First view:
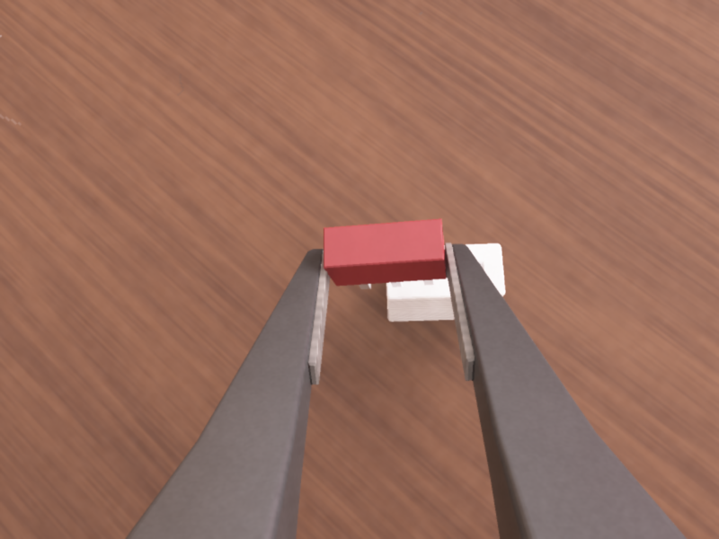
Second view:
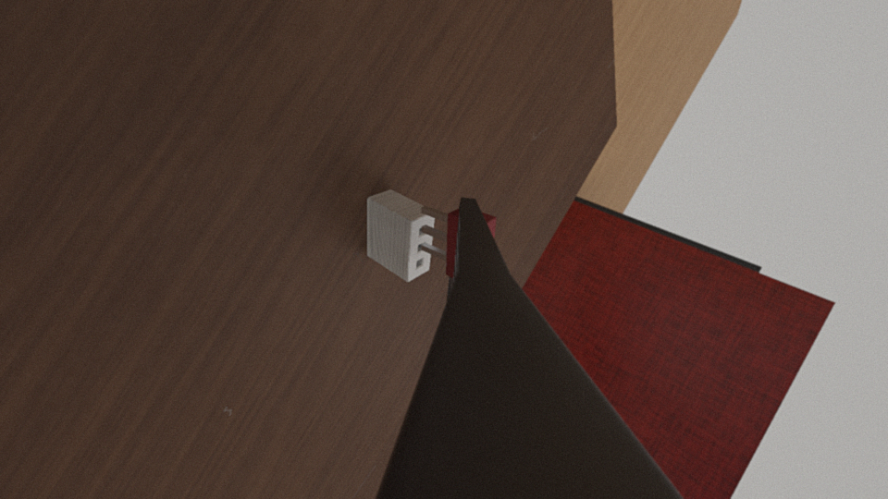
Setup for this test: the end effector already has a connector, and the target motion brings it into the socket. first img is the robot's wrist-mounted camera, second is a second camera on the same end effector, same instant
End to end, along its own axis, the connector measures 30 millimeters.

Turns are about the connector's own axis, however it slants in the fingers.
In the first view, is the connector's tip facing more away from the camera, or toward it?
away
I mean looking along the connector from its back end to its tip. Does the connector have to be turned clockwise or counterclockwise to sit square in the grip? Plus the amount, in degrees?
0.0 degrees
